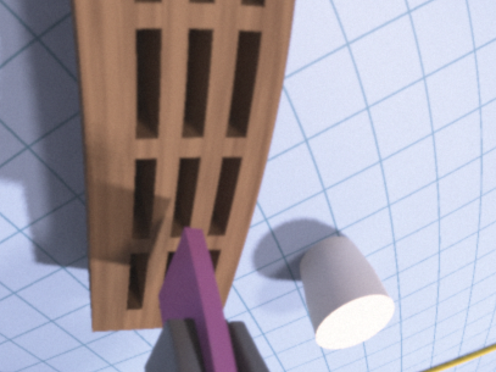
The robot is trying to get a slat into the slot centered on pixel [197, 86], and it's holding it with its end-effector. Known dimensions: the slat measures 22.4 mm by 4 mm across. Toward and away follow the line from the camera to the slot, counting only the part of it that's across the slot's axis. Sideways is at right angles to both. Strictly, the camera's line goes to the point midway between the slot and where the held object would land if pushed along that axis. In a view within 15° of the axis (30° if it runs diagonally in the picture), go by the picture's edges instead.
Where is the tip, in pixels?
(178, 263)
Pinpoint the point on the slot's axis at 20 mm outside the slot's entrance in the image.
(231, 146)
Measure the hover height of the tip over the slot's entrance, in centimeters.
0.78 cm
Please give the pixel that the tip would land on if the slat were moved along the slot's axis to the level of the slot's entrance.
(172, 239)
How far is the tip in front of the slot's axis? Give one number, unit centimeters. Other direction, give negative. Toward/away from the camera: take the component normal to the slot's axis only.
-3.62
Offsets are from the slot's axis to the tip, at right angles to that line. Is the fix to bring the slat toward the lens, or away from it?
Toward the lens, 36.2 mm.
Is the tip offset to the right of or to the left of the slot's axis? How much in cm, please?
left, 1.63 cm
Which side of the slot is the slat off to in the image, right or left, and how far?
Left, 16.3 mm
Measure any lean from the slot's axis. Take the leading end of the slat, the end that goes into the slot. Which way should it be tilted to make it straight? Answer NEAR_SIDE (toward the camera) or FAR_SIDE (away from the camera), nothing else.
NEAR_SIDE
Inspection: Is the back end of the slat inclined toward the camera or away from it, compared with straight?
The back end is inclined 2° toward the camera.
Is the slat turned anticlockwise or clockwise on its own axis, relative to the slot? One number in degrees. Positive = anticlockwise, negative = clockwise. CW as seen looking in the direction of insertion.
-10
